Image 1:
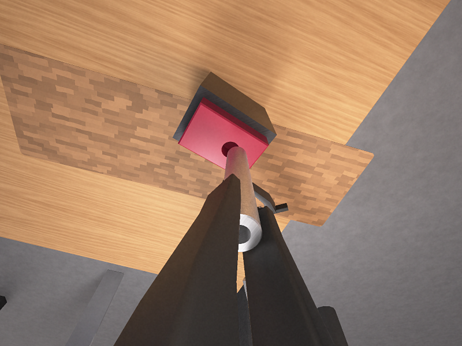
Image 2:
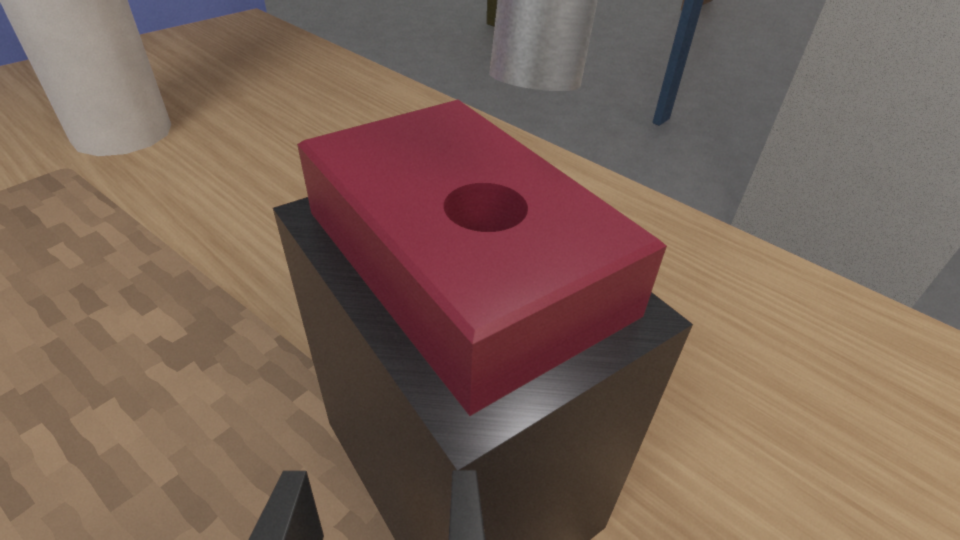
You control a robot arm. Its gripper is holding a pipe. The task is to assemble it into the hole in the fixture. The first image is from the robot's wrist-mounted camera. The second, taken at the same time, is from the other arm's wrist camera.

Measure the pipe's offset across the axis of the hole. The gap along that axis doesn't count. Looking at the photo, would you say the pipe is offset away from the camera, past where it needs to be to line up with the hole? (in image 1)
No
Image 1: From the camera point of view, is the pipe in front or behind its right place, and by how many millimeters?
In front, 8 mm
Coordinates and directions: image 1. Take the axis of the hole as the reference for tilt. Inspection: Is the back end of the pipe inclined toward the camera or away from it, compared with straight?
The back end is inclined 11.9° toward the camera.
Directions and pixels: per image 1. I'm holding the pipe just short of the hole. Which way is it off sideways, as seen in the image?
Right.
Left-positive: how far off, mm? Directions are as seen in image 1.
-7 mm
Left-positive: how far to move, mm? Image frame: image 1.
7 mm
